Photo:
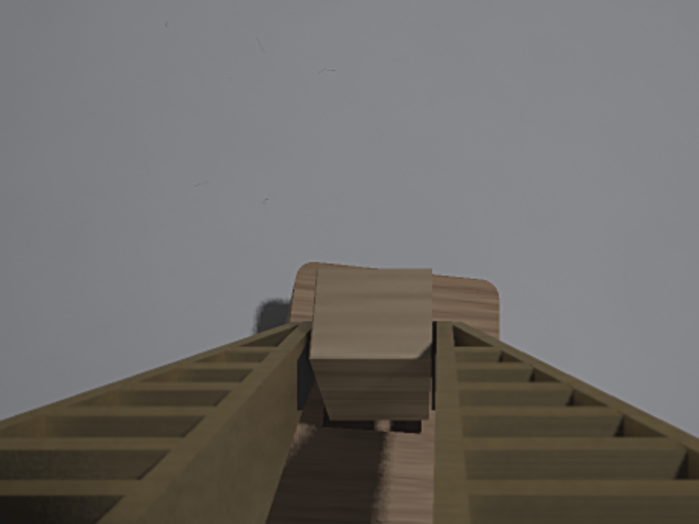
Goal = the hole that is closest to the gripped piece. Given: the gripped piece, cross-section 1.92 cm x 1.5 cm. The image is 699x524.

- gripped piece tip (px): (380, 381)
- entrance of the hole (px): (374, 389)
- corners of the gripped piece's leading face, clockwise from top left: (335, 343), (429, 344), (428, 420), (330, 420)
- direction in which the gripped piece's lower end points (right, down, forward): [-0.02, 0.56, 0.83]
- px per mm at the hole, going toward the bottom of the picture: 5.0
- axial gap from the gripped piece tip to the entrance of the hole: 8 mm
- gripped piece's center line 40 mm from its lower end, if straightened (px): (420, 320)
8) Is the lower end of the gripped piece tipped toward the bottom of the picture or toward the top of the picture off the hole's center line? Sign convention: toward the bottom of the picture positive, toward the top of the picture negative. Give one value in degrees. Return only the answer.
+1.5
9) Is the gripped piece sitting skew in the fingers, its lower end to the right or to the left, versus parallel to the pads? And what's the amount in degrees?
left, 1.4°
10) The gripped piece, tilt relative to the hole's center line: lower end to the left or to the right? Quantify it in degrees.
right, 11.2°
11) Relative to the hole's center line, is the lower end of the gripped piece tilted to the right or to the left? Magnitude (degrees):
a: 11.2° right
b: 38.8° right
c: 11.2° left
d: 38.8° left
a
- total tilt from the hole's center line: 11.3°
